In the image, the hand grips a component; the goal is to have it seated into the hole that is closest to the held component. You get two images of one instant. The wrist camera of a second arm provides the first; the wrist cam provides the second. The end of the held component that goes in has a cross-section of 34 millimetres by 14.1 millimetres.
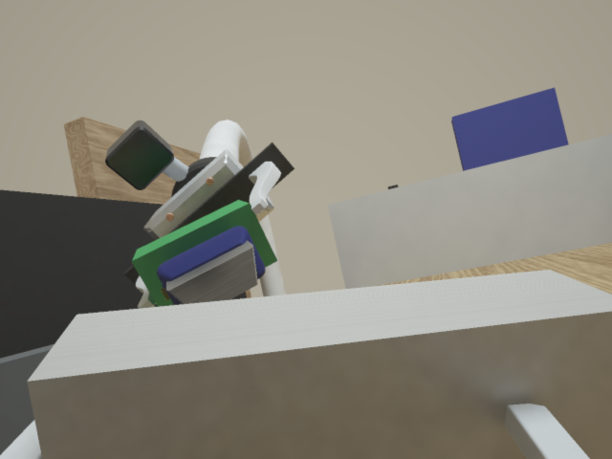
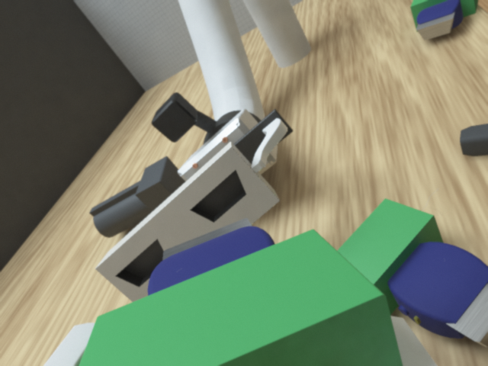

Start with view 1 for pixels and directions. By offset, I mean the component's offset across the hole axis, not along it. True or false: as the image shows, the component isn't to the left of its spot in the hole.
True
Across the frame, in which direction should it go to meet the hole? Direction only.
left
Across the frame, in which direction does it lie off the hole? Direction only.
right
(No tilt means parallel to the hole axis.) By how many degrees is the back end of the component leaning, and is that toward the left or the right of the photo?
6°, toward the left.
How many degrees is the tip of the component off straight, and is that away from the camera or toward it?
6°, toward the camera
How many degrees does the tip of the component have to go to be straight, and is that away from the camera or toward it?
6°, away from the camera
